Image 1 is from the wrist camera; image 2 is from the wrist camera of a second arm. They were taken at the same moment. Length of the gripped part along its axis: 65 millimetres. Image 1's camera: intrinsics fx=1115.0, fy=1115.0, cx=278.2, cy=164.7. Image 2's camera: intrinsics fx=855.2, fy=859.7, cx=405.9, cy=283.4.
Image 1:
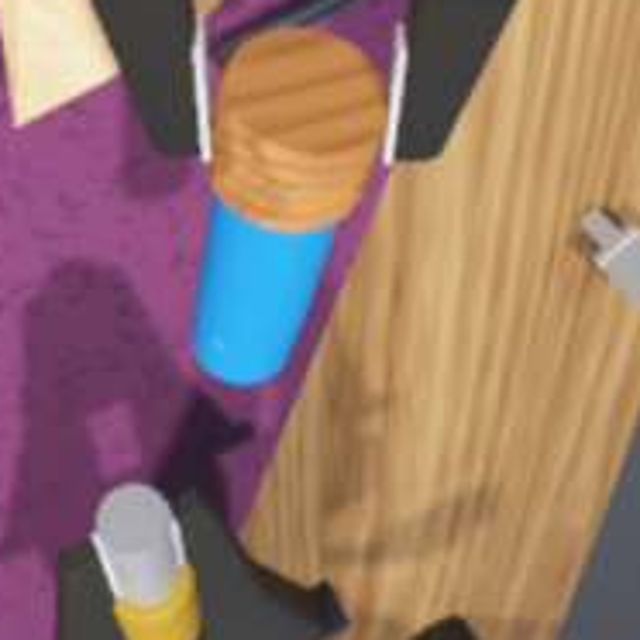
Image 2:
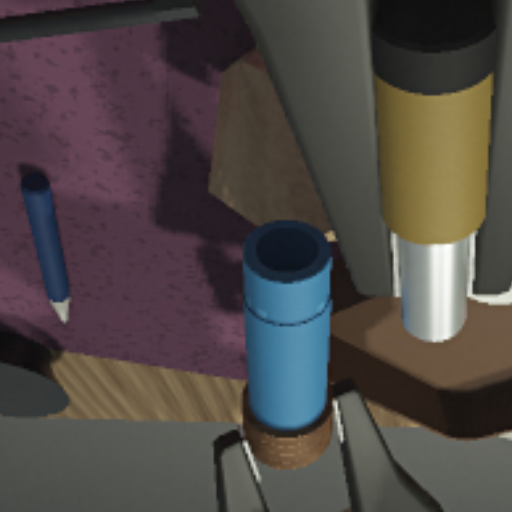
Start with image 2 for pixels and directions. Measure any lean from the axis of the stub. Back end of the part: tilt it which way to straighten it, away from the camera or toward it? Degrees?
Away from the camera, 4°
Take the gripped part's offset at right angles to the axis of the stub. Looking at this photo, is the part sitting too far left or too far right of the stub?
It's sitting too far left.
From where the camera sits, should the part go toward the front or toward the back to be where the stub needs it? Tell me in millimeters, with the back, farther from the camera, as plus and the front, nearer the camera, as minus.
-22.3 mm
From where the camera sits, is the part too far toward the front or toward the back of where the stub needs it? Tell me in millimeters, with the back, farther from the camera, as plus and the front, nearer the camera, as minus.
+22.3 mm
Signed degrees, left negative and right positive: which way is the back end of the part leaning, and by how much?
-8°
